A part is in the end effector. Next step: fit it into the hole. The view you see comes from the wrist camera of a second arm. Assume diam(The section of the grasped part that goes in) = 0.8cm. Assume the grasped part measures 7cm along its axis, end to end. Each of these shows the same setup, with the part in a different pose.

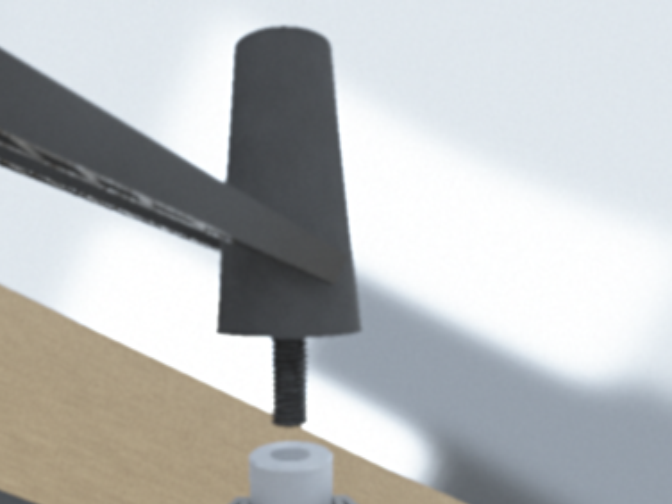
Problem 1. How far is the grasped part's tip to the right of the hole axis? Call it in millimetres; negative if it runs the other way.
0
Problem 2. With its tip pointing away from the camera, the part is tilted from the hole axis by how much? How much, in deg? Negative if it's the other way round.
0
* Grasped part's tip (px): (290, 422)

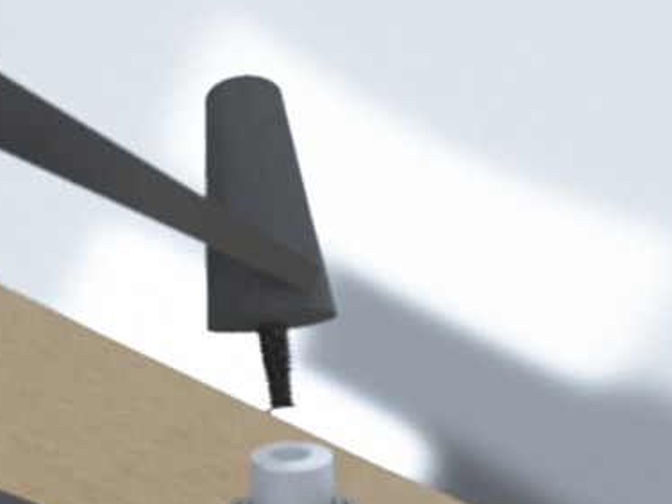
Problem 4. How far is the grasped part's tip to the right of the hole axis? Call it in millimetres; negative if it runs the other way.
-2
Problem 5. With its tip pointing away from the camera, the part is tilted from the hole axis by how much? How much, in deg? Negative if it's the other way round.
-13
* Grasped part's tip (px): (281, 409)

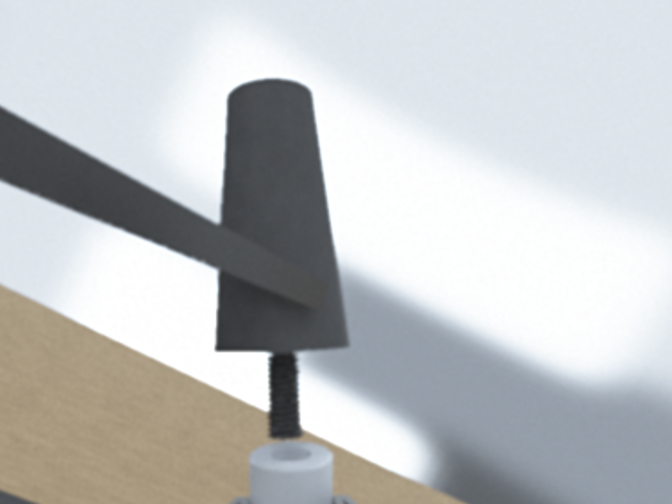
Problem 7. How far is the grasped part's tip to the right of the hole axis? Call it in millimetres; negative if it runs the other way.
-1
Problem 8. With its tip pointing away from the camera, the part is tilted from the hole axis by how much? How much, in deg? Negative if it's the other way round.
-5
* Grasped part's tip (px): (285, 436)

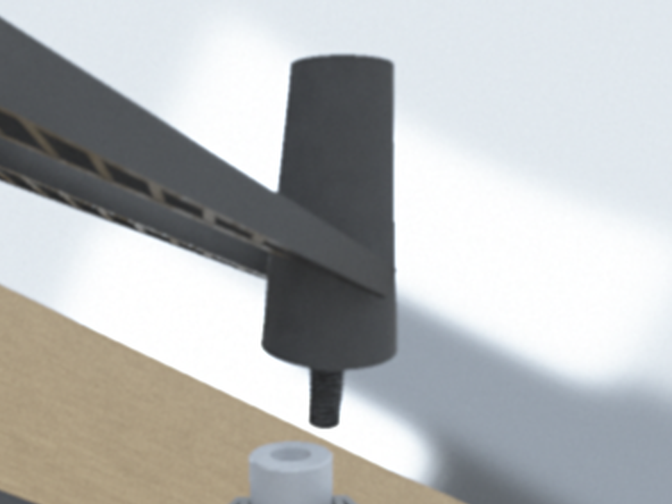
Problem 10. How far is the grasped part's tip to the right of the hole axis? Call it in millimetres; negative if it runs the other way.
7
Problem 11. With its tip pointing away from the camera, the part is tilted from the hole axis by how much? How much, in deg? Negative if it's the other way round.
13
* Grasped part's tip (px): (323, 422)

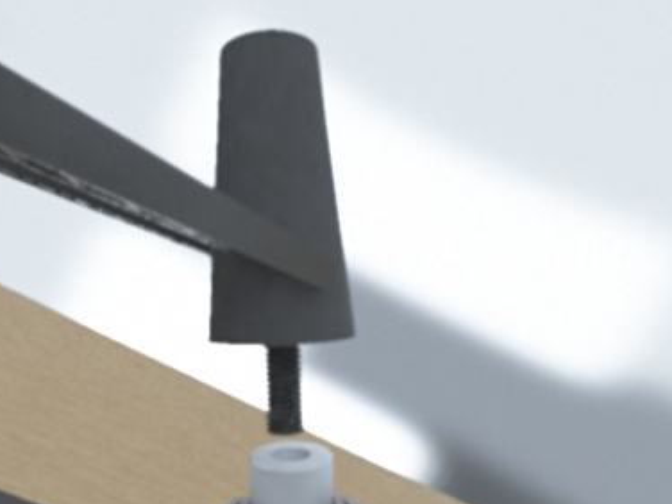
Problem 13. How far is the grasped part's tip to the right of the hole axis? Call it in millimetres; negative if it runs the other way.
-1
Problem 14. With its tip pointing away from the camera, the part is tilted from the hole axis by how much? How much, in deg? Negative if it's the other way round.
-1
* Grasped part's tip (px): (285, 430)

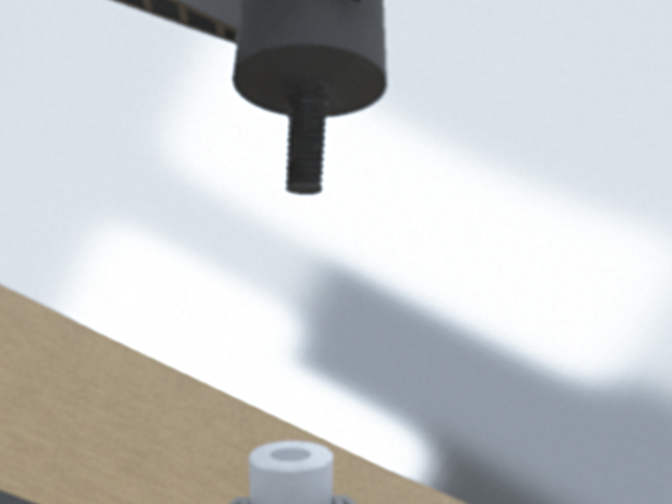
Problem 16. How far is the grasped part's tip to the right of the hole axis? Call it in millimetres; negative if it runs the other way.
3
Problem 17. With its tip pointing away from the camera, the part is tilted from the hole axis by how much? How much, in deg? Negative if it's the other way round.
-4
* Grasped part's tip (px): (303, 191)

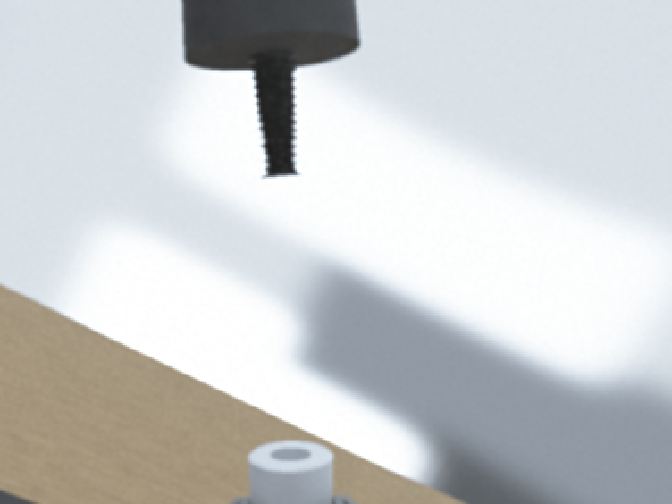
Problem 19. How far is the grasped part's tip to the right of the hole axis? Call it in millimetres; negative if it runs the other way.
-1
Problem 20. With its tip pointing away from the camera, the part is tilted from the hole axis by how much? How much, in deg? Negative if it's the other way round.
13
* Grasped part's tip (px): (281, 177)
